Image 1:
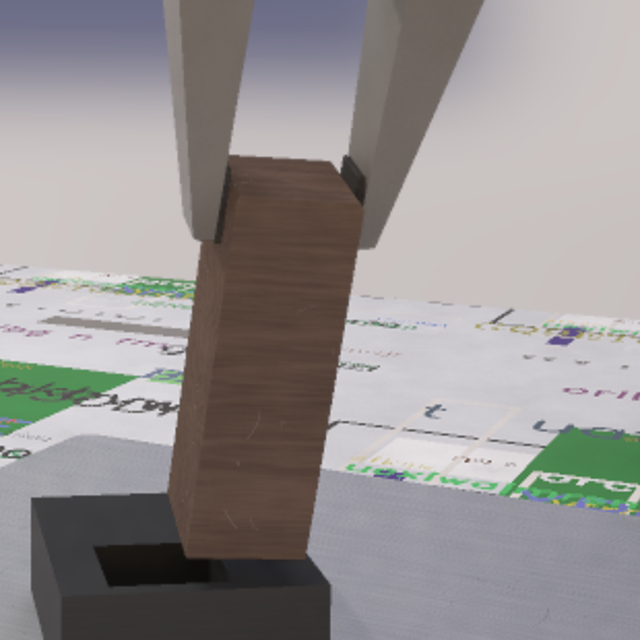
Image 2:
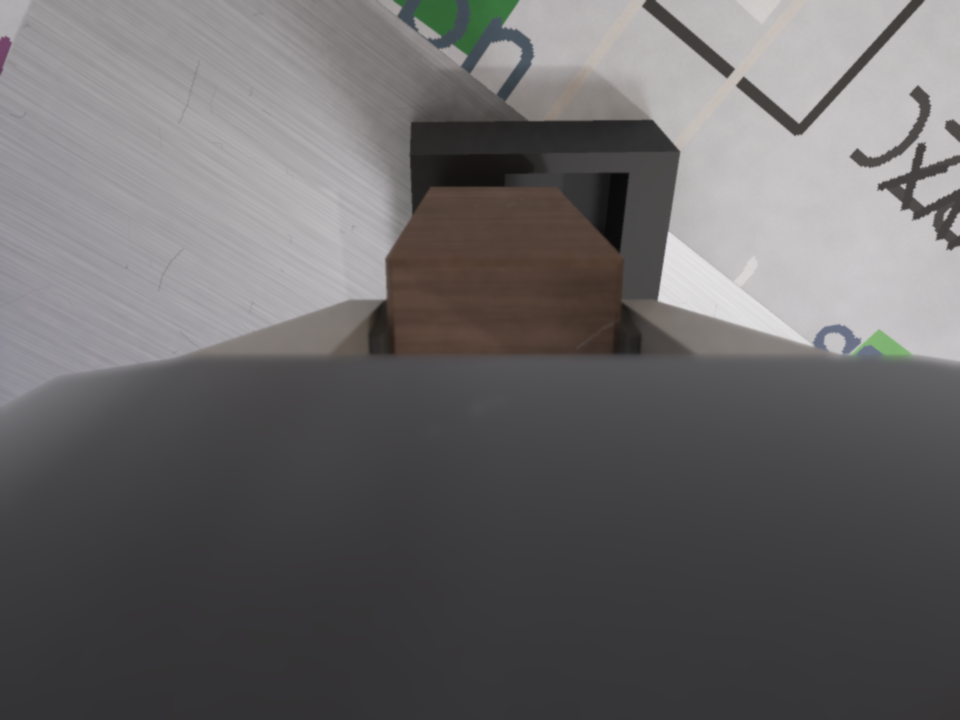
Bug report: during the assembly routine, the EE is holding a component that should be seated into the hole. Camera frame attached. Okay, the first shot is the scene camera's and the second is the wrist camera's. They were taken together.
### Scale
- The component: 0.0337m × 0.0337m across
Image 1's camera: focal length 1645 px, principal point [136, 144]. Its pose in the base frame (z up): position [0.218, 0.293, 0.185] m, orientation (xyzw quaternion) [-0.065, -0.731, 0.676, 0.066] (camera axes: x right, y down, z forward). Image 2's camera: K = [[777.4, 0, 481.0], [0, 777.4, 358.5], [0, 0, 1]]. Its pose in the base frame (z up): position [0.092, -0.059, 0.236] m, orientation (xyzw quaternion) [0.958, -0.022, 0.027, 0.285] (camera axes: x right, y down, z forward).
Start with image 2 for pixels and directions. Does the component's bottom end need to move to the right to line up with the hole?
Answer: Yes

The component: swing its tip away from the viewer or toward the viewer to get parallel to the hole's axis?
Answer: Toward
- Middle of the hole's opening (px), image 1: [161, 563]
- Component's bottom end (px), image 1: [233, 528]
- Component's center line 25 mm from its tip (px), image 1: [245, 450]
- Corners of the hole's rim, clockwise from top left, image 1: [92, 546], [209, 541], [233, 581], [108, 587]
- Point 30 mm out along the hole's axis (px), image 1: [162, 458]
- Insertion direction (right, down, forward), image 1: [-0.01, 1.00, 0.08]
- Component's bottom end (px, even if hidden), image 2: [493, 248]
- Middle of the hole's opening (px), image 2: [563, 231]
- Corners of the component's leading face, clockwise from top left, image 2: [435, 190], [551, 190], [548, 303], [437, 303]
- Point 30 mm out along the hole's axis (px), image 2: [581, 279]
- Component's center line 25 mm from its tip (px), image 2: [494, 266]
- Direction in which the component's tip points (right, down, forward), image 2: [0.00, -0.31, 0.95]
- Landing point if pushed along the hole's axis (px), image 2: [490, 234]
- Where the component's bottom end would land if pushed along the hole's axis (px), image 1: [233, 559]
